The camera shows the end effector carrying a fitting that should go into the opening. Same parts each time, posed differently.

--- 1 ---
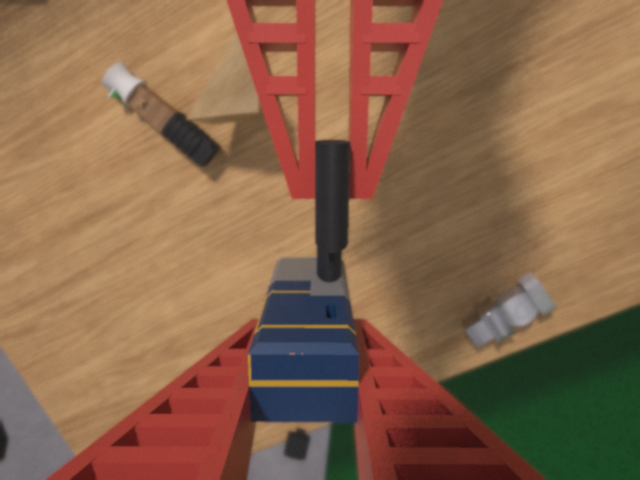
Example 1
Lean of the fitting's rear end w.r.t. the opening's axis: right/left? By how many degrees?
0 degrees
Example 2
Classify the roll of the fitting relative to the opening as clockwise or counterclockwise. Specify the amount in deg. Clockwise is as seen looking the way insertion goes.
0 degrees
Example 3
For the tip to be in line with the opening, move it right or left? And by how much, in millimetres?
0.0 mm
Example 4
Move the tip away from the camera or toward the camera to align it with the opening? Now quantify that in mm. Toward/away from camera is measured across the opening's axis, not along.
0.0 mm
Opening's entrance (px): (330, 311)
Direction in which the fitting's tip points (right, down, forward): [0.00, 0.97, 0.26]
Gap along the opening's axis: 10.4 mm

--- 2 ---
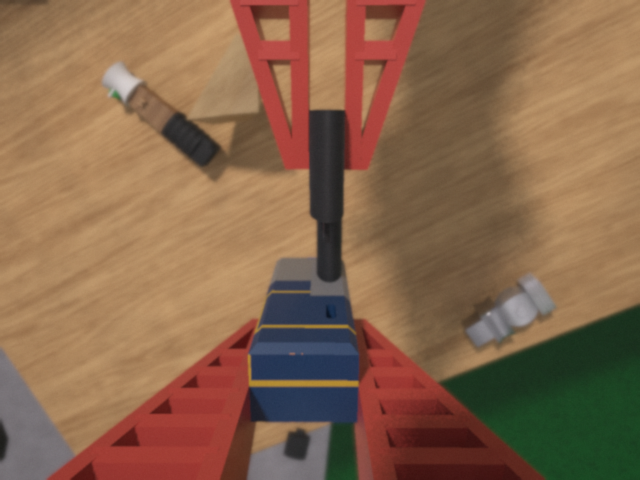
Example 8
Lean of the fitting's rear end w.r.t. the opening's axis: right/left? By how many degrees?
0 degrees
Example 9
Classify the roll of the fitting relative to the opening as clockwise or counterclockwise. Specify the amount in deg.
Counterclockwise, 2 degrees
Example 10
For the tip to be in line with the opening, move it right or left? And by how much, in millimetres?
Right, 1.1 mm
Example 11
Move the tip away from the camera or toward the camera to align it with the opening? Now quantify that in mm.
Away, 0.5 mm
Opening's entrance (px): (330, 311)
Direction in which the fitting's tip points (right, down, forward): [0.00, 0.97, 0.26]
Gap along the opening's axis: 16.3 mm

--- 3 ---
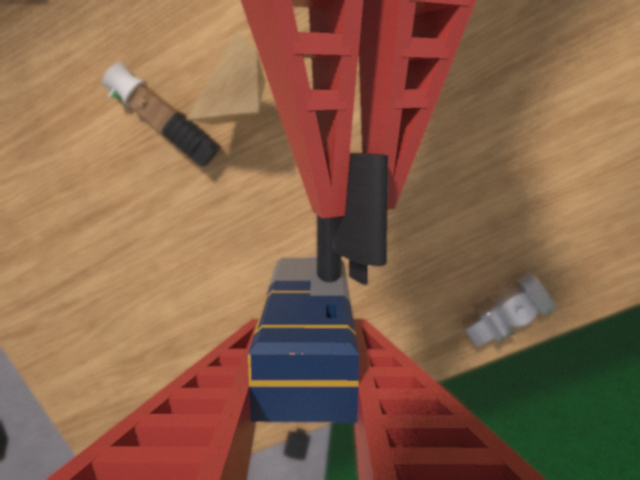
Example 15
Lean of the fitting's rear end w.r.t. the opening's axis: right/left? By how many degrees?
Left, 1 degree
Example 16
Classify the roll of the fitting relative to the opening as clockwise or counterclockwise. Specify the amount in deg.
Counterclockwise, 25 degrees
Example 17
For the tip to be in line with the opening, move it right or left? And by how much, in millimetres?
Left, 5.6 mm
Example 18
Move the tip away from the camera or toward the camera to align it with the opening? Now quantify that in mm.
Away, 2.7 mm
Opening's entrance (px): (330, 311)
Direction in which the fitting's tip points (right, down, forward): [0.02, 0.97, 0.23]
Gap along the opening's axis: 8.2 mm

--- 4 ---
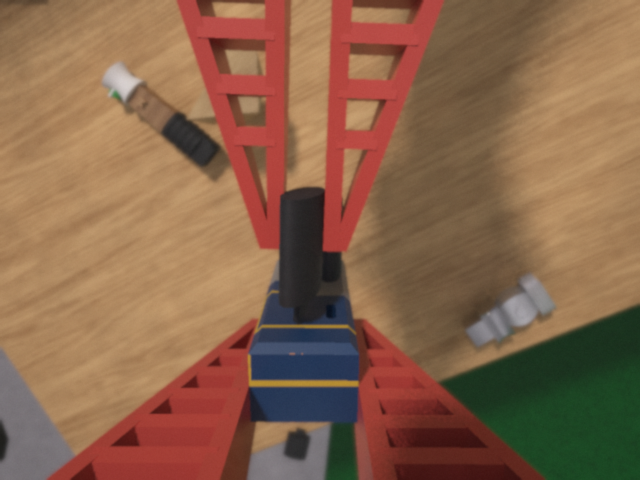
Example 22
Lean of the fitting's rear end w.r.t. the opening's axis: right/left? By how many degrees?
Right, 2 degrees
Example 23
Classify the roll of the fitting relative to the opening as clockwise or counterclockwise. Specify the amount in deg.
Clockwise, 16 degrees
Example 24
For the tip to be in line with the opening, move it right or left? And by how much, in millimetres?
Right, 6.5 mm
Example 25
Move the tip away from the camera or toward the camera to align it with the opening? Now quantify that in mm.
Away, 4.8 mm
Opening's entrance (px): (330, 311)
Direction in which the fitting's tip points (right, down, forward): [-0.03, 0.97, 0.25]
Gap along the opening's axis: 1.0 mm

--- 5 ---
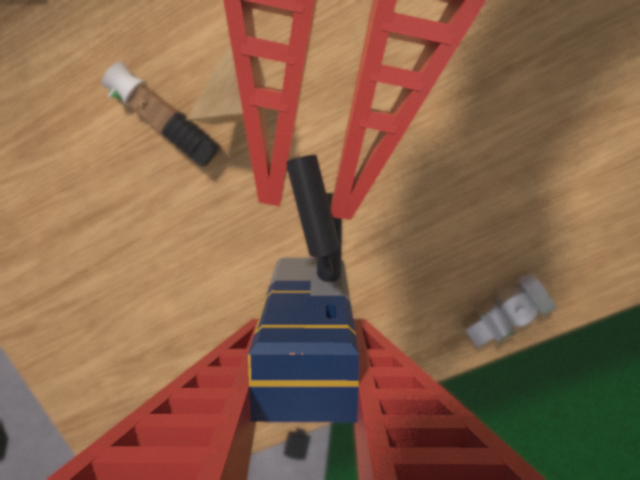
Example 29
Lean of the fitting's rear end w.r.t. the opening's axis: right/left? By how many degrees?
Left, 15 degrees
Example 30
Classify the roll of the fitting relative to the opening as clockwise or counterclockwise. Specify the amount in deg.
0 degrees
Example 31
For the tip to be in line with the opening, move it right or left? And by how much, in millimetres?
Right, 0.2 mm
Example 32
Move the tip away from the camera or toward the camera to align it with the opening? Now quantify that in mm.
Toward, 3.9 mm
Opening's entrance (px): (330, 311)
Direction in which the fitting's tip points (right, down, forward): [0.24, 0.96, 0.11]
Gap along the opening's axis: 7.3 mm

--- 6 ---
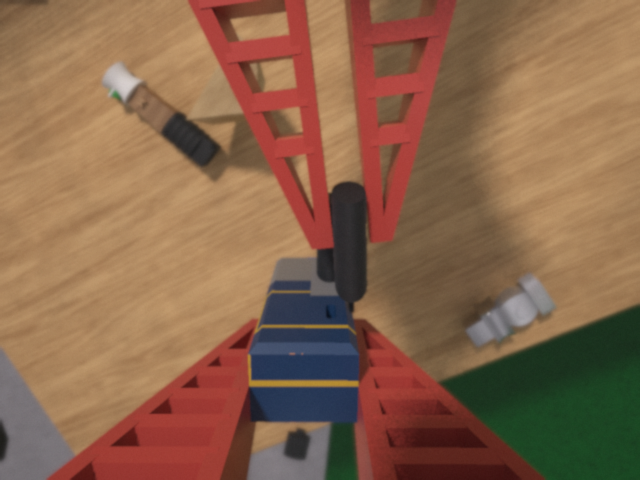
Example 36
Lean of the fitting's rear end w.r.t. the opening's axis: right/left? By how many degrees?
Left, 2 degrees
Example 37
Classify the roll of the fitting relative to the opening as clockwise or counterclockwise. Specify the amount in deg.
Clockwise, 2 degrees
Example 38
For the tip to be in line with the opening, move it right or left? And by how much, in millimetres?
Left, 4.4 mm
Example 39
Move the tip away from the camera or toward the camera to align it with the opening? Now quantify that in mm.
Toward, 1.5 mm
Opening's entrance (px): (330, 311)
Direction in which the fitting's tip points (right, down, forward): [0.05, 0.94, 0.34]
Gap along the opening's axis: 0.8 mm

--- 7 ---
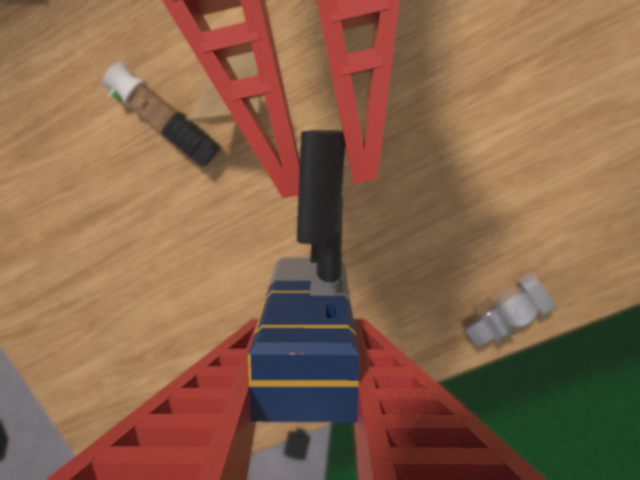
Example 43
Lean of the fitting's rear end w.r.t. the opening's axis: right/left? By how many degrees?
Right, 3 degrees
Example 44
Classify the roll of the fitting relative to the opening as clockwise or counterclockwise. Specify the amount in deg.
Clockwise, 18 degrees
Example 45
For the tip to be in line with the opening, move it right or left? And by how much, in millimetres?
Right, 2.9 mm
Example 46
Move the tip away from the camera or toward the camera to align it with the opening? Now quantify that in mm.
Away, 1.4 mm
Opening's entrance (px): (330, 311)
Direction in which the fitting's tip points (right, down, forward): [-0.05, 0.96, 0.27]
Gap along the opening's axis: 12.4 mm

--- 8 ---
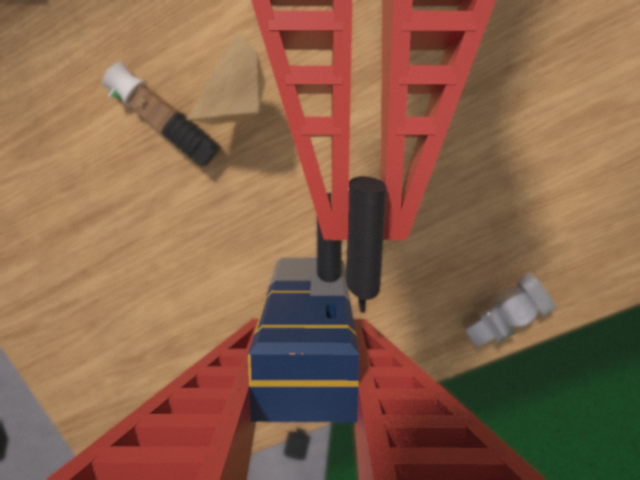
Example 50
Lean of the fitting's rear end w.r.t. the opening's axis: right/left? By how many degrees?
Right, 1 degree
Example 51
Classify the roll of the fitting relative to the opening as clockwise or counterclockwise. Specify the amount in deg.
0 degrees
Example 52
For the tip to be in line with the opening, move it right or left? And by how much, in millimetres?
Left, 6.5 mm
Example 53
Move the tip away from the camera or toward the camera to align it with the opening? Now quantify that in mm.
Away, 3.3 mm
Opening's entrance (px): (330, 311)
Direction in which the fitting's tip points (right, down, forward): [-0.02, 0.96, 0.29]
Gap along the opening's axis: 2.8 mm
